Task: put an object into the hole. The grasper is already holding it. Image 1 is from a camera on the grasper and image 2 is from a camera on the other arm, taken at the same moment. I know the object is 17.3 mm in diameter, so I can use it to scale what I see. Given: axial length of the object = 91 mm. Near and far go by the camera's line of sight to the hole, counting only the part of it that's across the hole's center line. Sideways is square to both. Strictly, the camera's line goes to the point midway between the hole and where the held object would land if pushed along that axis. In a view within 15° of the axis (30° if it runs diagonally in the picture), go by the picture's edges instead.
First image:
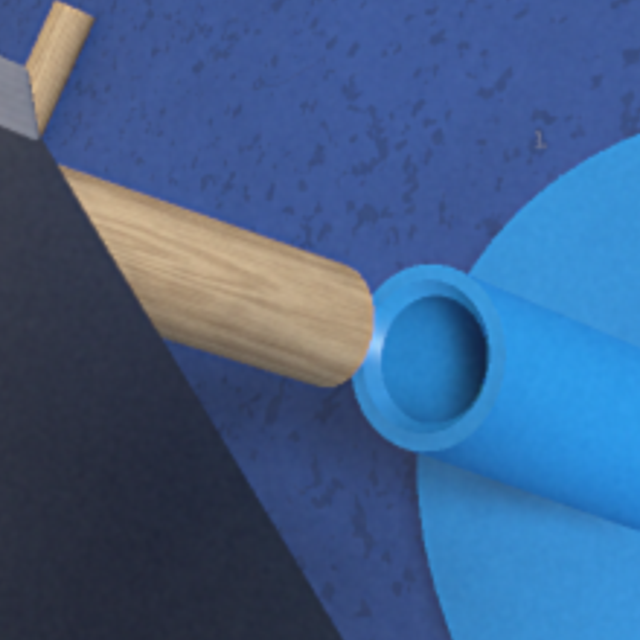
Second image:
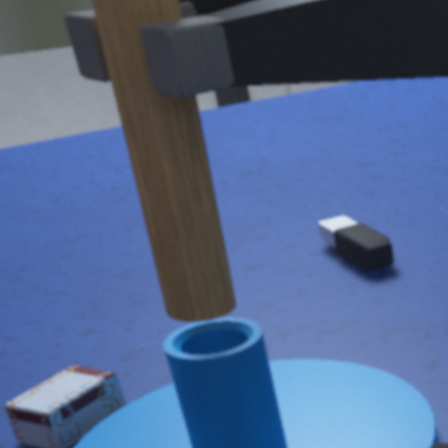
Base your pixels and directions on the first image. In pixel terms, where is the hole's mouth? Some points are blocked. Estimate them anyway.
(422,354)

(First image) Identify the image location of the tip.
(327,323)

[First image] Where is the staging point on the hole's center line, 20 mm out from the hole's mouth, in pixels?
(310,310)

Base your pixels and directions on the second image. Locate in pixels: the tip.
(201,307)

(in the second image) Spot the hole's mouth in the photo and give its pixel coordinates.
(213,337)

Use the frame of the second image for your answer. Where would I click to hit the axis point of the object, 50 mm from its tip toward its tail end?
(160,117)

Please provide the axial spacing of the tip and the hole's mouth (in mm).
12 mm

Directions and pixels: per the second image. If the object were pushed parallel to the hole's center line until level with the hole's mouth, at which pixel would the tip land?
(211,346)

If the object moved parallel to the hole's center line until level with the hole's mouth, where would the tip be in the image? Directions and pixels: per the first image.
(390,348)

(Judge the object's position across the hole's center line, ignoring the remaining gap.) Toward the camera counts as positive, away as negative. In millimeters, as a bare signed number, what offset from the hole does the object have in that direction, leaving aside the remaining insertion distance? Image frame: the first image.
-6

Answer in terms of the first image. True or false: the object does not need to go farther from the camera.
True

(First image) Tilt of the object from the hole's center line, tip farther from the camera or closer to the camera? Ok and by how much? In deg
Closer, 2°

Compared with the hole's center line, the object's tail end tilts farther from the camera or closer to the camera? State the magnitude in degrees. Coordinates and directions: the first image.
Farther, 2°

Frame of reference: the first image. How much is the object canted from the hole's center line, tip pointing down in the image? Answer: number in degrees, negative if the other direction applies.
-2

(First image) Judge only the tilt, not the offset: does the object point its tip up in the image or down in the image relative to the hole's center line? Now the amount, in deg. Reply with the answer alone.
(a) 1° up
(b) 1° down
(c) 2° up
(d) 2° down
c

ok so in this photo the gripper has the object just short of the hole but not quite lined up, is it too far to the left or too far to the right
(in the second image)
too far to the left

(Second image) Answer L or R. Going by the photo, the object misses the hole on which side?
L

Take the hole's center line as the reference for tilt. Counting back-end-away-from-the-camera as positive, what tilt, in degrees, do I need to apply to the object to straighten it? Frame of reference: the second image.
3 degrees

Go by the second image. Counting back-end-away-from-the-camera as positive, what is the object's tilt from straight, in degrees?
-3 degrees
